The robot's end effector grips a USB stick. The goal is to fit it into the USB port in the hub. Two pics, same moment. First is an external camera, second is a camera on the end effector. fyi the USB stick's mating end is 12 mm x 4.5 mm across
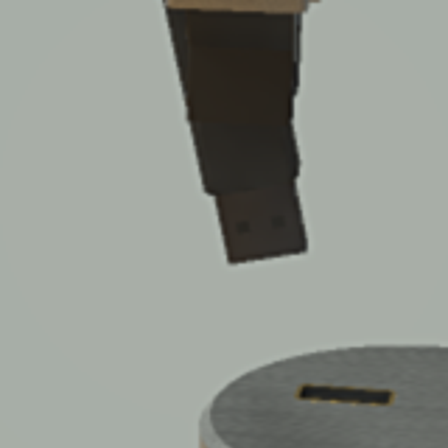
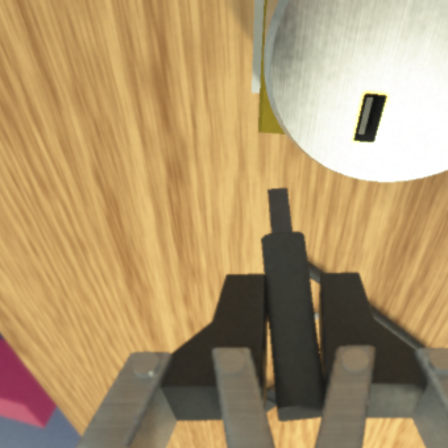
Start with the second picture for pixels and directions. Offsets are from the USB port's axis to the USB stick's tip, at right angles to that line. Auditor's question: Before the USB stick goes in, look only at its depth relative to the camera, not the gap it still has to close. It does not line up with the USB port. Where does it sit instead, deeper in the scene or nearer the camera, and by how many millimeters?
Deeper in the scene, 10 mm

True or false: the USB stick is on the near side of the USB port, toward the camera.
False

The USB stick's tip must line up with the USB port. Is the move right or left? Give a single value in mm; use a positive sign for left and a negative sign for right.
-22

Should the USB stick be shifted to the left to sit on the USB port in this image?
No

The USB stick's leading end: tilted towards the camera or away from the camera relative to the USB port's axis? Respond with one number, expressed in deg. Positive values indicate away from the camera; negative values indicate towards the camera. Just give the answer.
-11.8

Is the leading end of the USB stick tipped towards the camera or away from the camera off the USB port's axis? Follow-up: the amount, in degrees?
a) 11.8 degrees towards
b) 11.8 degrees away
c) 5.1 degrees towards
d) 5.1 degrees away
a

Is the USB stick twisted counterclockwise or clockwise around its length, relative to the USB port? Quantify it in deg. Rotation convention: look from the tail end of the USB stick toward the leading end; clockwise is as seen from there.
Counterclockwise, 6.0 degrees

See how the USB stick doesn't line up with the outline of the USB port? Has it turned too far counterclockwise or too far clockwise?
counterclockwise

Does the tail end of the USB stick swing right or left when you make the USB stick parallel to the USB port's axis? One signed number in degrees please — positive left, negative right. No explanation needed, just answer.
+4.3

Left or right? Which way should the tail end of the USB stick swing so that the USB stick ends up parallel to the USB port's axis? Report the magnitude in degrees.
Left, 4.3 degrees

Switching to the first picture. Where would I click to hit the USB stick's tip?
(268, 253)

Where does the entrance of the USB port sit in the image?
(345, 395)

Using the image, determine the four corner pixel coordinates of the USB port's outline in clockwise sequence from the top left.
(303, 385), (392, 391), (388, 404), (297, 398)

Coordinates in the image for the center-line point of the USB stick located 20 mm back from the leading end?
(242, 129)

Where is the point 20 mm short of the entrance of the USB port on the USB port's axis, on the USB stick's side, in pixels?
(348, 260)

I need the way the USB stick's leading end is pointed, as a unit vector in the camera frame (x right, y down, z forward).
[0.19, 0.92, 0.34]

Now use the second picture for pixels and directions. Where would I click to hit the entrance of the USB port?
(369, 118)

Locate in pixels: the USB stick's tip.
(278, 203)

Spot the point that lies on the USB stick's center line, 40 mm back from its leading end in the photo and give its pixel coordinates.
(296, 367)

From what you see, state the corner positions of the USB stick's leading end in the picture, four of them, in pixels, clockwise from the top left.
(267, 188), (287, 186), (287, 216), (269, 218)

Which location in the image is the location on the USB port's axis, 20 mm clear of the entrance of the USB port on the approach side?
(378, 179)

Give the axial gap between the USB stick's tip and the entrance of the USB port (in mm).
14 mm

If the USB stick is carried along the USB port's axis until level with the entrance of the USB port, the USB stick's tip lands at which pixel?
(278, 163)

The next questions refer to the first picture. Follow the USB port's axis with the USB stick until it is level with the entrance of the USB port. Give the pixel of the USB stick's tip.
(267, 342)

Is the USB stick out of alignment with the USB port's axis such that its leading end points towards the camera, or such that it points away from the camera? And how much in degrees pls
Away, 5.1 degrees

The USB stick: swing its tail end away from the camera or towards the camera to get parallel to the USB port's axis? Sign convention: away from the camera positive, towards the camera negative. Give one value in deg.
+5.1
